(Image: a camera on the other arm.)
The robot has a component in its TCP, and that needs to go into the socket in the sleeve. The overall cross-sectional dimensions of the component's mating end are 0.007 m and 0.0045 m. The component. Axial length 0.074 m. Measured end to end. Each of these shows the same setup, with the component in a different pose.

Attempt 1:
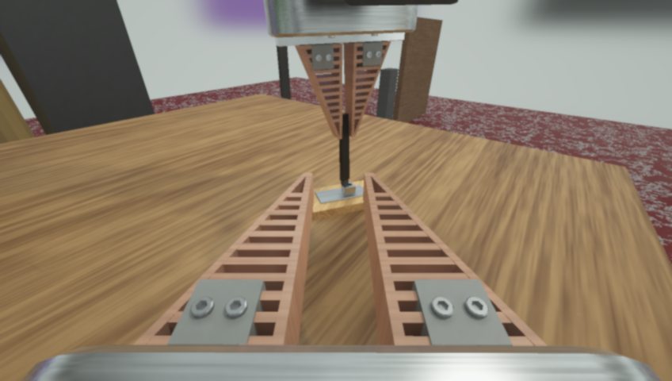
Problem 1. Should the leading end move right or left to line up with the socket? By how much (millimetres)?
Right, 3.9 mm

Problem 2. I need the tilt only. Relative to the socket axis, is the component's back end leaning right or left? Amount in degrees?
Left, 3°
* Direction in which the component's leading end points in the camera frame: [0.03, 0.87, 0.48]

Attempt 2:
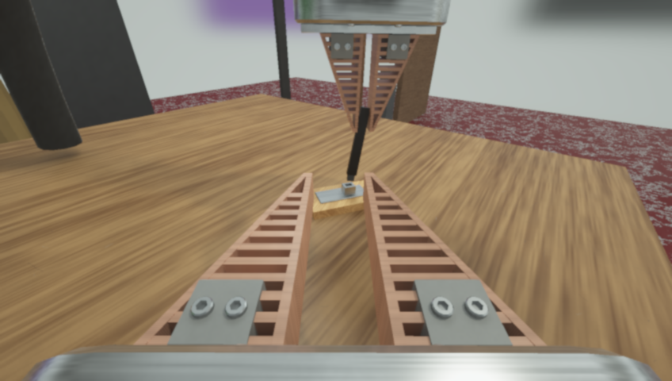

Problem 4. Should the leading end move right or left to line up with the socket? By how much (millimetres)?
Left, 1.4 mm

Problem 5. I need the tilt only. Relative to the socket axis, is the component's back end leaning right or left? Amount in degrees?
Right, 8°
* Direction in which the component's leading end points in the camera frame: [-0.16, 0.87, 0.46]

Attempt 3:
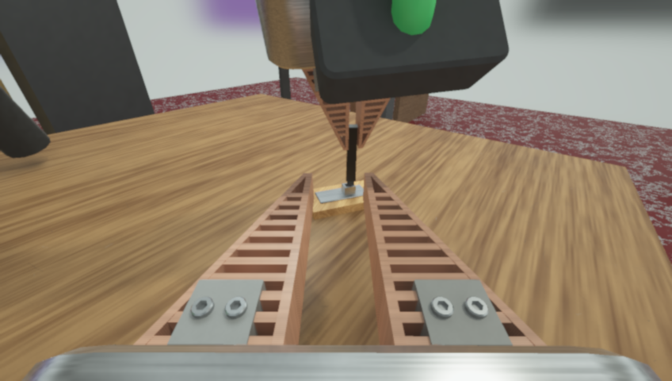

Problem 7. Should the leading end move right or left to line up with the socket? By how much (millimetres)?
Left, 2.1 mm

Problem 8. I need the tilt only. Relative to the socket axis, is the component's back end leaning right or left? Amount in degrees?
Left, 1°
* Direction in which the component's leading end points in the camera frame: [0.02, 0.65, 0.76]

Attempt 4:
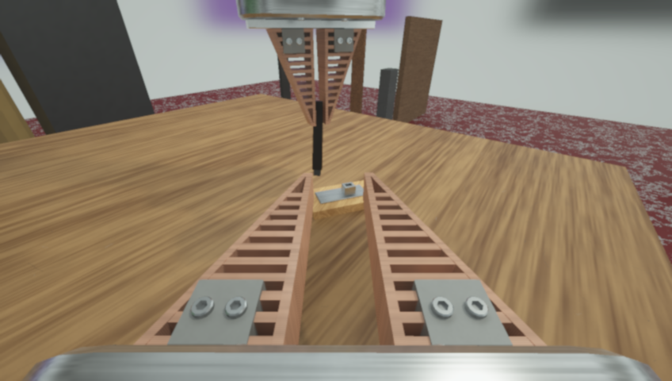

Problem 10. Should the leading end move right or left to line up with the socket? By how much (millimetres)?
Right, 33.0 mm

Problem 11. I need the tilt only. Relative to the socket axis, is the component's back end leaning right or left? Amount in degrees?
Right, 2°
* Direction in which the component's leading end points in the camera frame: [-0.05, 0.91, 0.42]

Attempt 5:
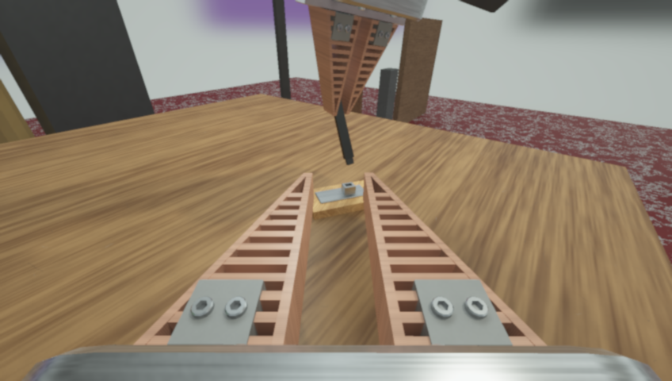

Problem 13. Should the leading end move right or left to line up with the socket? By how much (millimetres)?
Left, 0.7 mm

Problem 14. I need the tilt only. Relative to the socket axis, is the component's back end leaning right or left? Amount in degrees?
Left, 15°
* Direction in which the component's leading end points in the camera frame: [0.23, 0.89, 0.40]

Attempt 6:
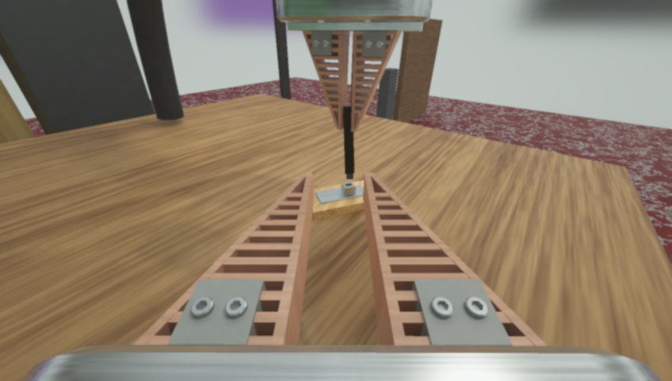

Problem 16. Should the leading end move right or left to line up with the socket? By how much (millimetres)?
Left, 1.0 mm

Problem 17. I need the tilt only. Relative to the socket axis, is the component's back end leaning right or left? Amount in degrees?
Left, 4°
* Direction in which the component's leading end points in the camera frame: [0.05, 0.84, 0.54]

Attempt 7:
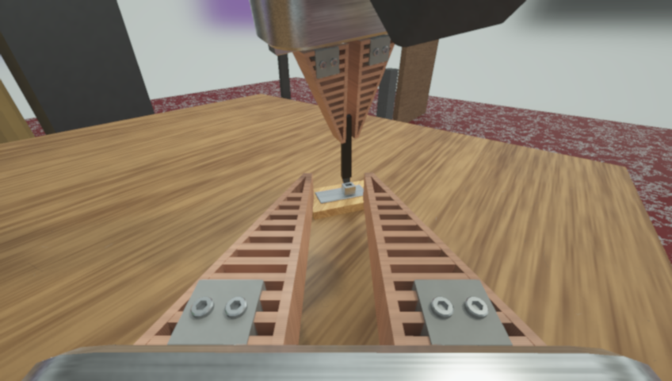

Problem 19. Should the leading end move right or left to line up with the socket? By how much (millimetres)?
Right, 2.6 mm

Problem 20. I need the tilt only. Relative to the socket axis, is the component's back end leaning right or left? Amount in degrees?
Left, 2°
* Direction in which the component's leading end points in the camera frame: [0.03, 0.72, 0.70]
